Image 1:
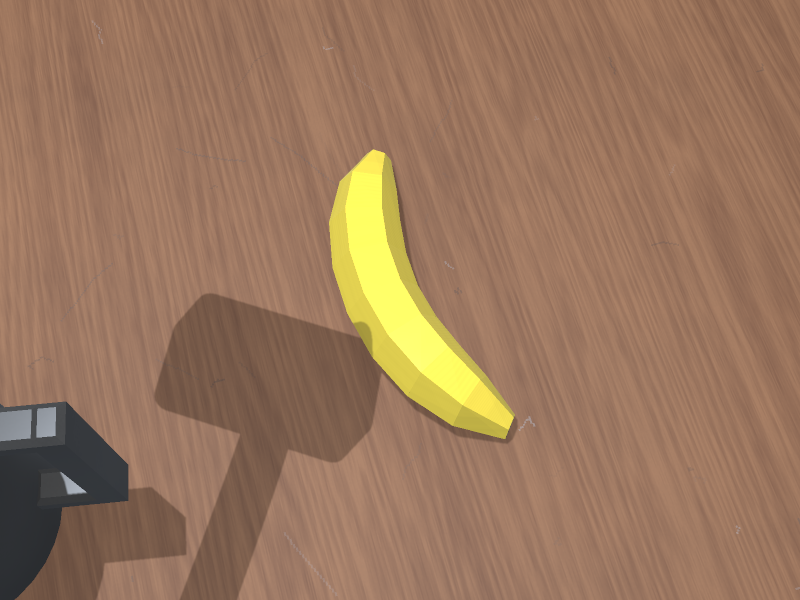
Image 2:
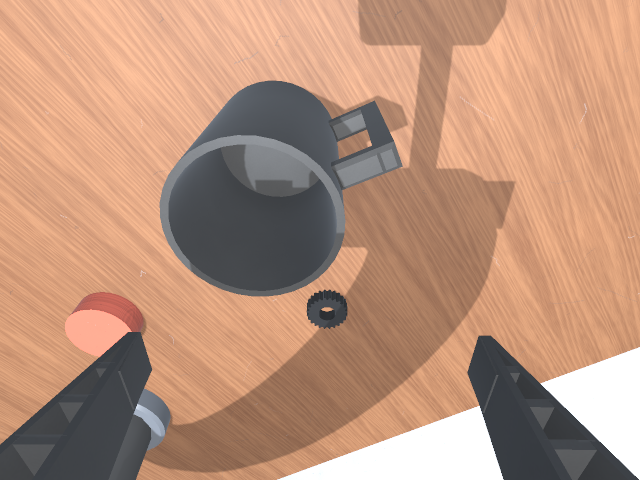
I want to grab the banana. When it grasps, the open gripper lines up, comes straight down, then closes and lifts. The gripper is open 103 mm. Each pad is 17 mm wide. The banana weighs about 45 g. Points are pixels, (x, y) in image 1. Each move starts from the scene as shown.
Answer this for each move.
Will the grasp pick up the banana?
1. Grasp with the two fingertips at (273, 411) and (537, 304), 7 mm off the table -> Yes
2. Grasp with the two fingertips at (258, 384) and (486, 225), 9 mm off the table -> Yes
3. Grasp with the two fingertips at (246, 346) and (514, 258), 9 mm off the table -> Yes
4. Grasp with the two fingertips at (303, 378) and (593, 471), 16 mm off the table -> No
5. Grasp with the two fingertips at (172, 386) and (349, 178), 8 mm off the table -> No
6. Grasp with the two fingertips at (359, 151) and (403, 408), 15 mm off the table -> No
